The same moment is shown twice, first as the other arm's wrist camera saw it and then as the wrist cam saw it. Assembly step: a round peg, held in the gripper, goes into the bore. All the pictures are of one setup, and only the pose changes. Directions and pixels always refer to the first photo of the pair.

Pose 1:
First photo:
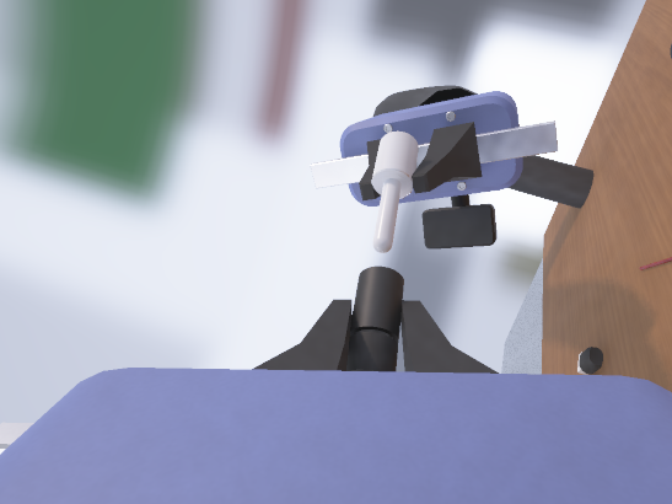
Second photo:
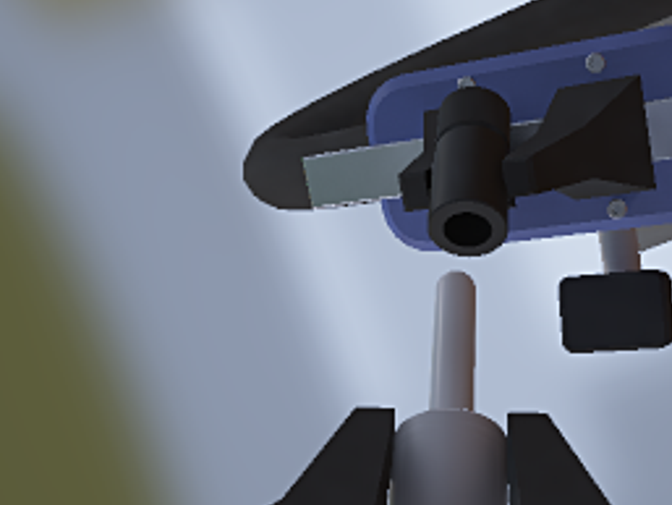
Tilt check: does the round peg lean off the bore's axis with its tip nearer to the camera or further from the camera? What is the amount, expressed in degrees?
Further, 1°

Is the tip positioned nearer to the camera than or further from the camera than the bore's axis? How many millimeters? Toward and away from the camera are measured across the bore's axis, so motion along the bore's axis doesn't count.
Further, 0.6 mm
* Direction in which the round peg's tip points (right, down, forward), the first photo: [-0.14, 0.76, -0.63]

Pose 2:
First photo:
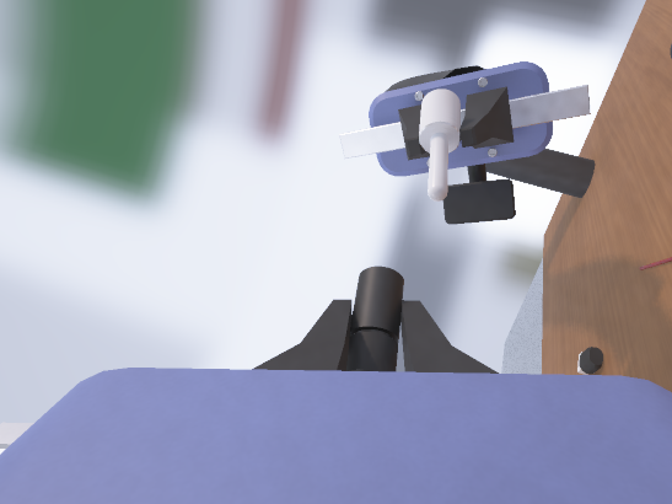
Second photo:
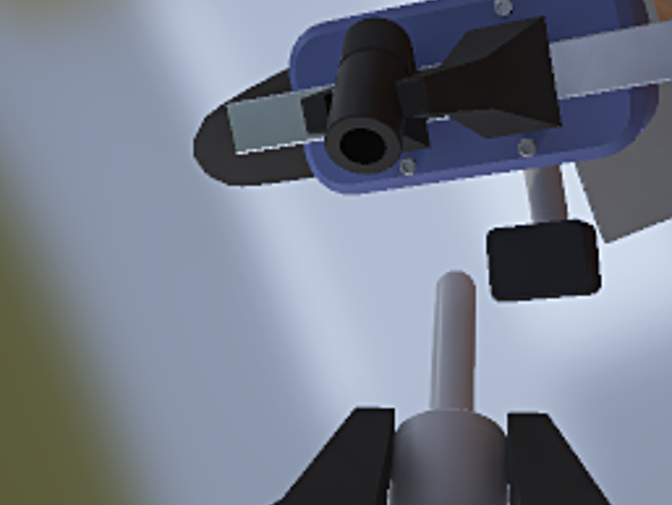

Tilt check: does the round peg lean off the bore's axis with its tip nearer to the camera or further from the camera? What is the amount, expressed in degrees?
0°

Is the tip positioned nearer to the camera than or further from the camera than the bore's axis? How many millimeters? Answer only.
Nearer, 9.9 mm
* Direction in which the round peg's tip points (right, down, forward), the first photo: [-0.11, 0.76, -0.64]

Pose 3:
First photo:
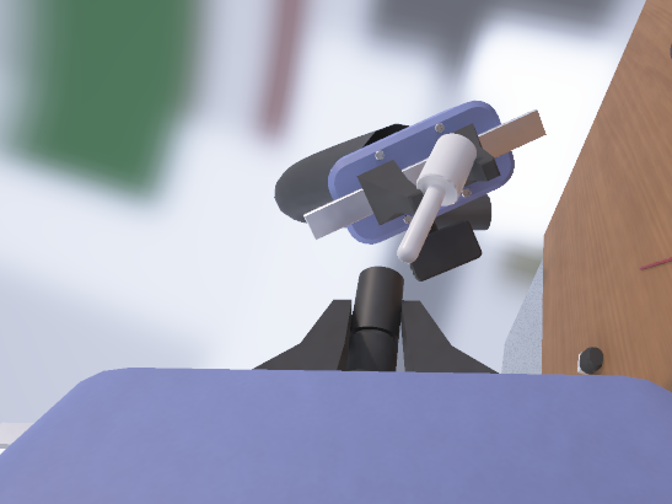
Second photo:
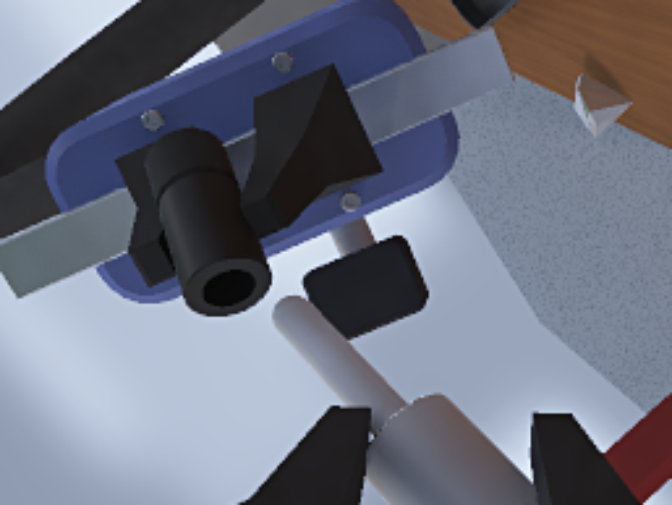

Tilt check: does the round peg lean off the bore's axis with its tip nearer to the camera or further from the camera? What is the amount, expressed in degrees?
Further, 6°

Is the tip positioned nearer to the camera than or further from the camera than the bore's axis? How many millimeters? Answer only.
Nearer, 3.1 mm
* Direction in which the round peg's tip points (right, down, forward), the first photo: [-0.40, 0.75, -0.53]

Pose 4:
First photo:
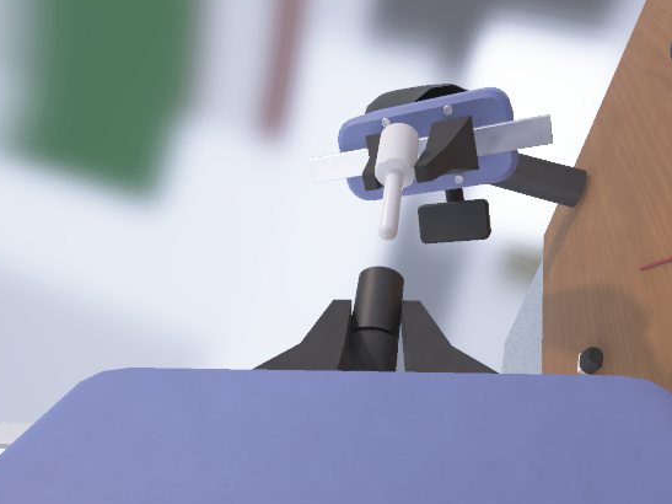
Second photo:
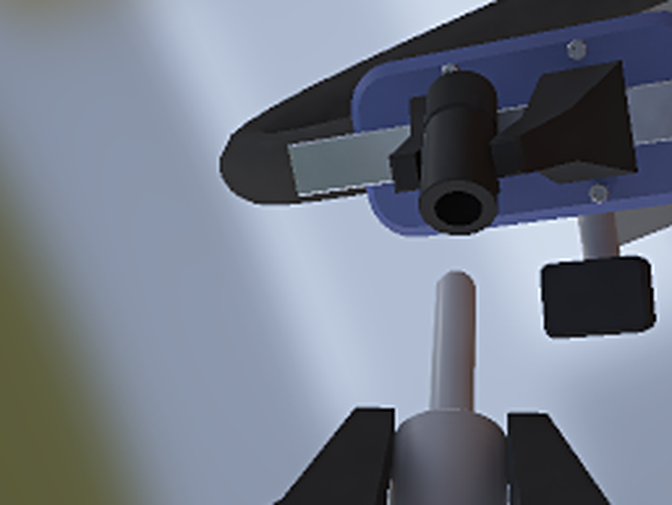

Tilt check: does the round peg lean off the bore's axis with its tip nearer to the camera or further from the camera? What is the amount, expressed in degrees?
0°

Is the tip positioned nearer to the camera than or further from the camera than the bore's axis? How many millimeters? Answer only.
0.0 mm
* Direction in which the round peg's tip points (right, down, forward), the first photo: [-0.11, 0.76, -0.64]

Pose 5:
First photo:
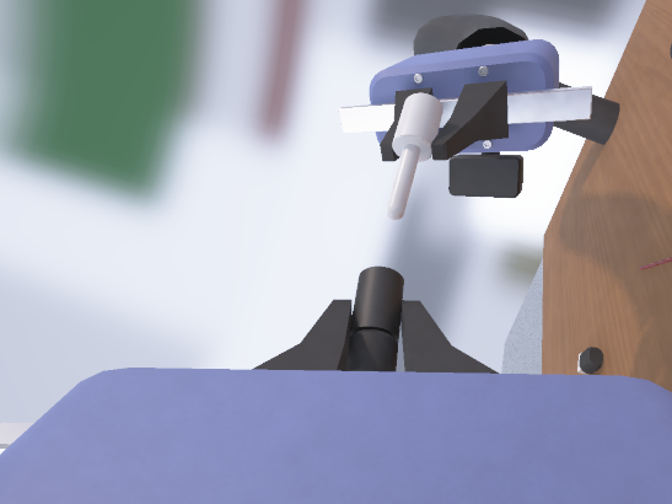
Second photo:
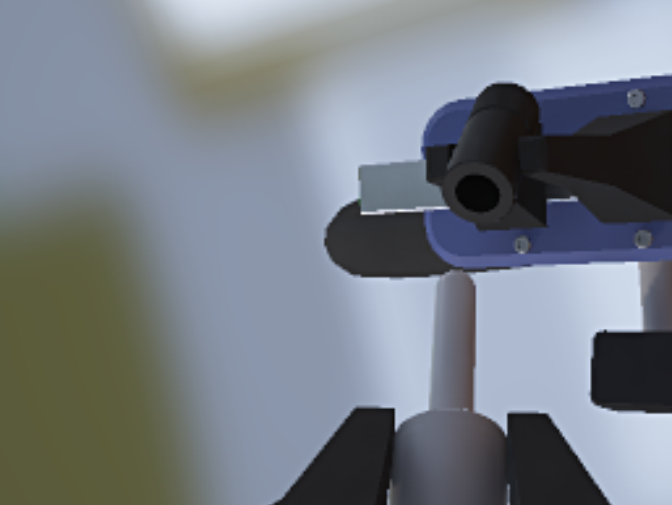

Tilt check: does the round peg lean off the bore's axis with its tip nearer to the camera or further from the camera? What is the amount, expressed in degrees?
Further, 12°

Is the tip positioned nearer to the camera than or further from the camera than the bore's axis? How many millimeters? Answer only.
Nearer, 0.5 mm
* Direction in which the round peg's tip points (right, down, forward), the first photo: [-0.25, 0.85, -0.46]

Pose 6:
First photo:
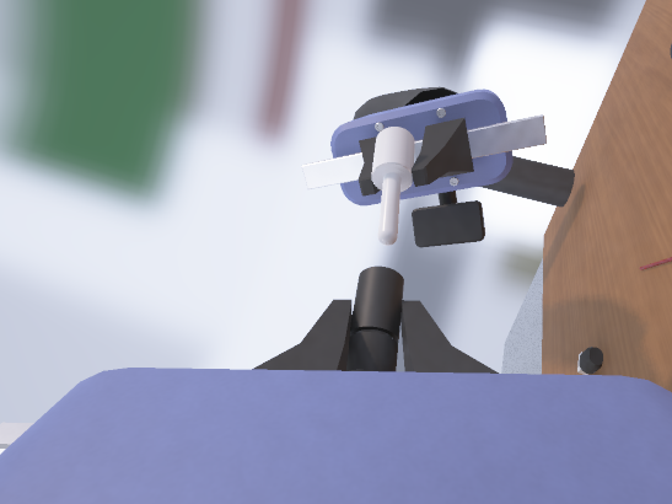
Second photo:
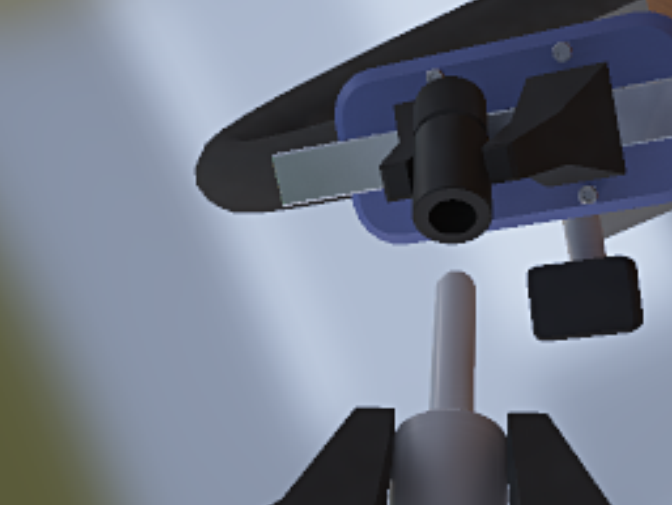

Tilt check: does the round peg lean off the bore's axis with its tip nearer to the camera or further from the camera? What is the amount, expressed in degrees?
Nearer, 1°

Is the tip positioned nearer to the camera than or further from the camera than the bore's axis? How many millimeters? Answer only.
Nearer, 0.6 mm
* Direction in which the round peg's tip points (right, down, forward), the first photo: [-0.08, 0.75, -0.65]
